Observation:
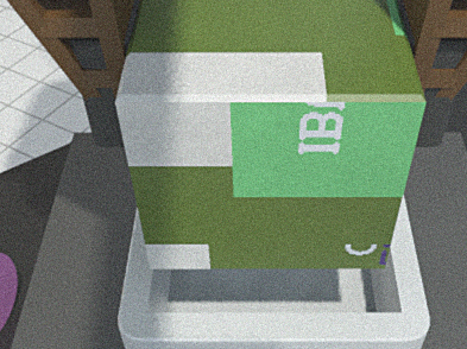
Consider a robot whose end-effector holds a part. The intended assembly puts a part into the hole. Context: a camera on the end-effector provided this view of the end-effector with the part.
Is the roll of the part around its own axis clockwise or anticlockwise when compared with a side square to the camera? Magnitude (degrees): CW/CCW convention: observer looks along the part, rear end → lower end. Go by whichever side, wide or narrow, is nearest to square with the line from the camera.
Anticlockwise, 1°
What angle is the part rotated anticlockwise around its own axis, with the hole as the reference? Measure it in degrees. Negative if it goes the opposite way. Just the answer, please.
0
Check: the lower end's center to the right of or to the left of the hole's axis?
Left
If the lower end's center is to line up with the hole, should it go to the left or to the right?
Right
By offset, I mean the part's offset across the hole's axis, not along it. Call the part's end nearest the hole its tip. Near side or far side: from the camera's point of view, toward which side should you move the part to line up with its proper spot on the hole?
Near side
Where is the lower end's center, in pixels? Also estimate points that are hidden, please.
(266, 189)
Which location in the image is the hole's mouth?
(272, 219)
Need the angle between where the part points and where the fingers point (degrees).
0°
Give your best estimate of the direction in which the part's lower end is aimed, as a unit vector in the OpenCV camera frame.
[0.00, 0.65, 0.76]
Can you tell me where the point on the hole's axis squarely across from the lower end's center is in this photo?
(273, 192)
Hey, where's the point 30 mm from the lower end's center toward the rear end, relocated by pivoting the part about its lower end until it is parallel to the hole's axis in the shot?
(268, 64)
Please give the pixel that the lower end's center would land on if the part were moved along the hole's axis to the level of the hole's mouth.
(266, 216)
